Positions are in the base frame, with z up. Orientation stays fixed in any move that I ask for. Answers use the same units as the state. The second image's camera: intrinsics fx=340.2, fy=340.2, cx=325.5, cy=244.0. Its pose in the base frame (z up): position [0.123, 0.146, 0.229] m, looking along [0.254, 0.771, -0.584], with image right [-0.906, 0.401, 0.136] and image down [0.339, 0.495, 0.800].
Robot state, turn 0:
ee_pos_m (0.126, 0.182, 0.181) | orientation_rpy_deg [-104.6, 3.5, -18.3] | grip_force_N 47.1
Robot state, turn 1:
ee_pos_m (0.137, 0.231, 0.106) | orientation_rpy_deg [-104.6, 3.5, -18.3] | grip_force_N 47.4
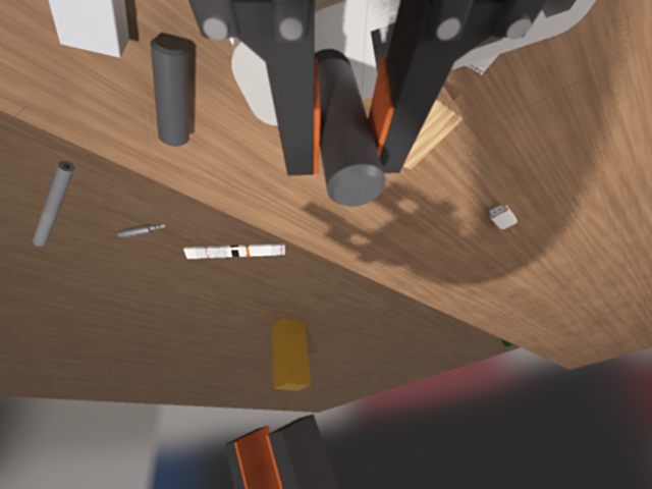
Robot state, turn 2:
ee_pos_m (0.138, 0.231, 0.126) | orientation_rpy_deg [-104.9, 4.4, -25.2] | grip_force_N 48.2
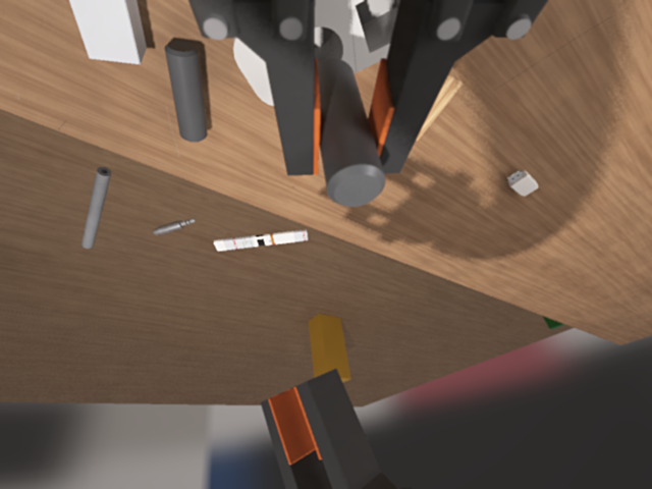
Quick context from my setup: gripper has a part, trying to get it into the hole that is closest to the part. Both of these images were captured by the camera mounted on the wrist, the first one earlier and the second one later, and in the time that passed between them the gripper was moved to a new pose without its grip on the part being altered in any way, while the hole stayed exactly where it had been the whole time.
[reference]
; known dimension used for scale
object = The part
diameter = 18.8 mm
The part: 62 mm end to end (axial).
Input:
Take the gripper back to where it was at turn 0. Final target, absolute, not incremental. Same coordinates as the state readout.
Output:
(0.126, 0.182, 0.181)

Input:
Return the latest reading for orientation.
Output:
[-104.9, 4.4, -25.2]
